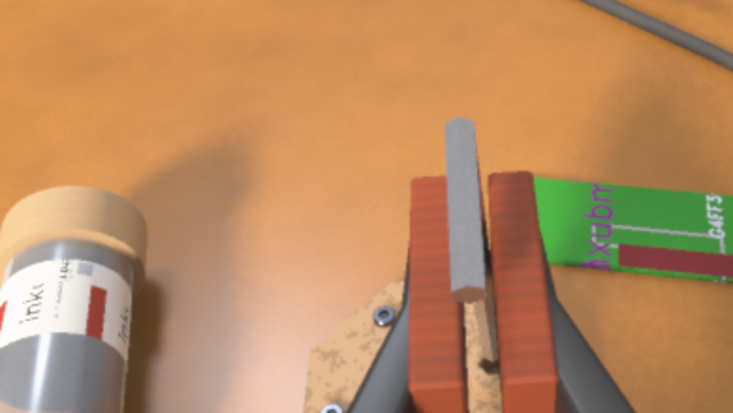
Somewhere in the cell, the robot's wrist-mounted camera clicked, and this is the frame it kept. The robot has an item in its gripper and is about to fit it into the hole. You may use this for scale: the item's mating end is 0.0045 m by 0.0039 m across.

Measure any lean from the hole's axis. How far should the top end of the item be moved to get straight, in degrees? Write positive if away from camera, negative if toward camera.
+9.7°
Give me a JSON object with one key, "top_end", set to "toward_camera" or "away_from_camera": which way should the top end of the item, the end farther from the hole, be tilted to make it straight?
{"top_end": "away_from_camera"}
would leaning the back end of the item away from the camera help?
yes
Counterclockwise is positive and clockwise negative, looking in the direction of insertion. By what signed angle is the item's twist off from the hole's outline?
+22.2°
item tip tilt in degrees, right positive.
3.5
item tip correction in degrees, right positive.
-3.5
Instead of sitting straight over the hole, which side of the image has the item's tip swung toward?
Right
